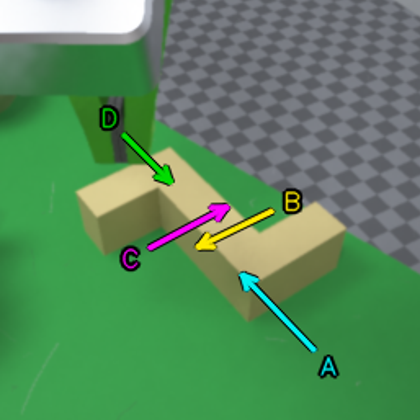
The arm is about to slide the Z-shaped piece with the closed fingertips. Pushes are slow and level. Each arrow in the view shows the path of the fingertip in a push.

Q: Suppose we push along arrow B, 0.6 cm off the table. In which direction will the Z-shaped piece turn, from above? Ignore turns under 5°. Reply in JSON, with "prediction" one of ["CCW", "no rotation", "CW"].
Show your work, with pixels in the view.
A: The push goes from (271, 211) to (198, 246).
In the view, it goes mostly left.
The center of mass is at (206, 229). Projected to the push's height, it's at (206, 241).
The push's line passes through the center of mass.
Pushing left, through the center of mass, slides it with almost no turn.
Answer: {"prediction": "no rotation"}
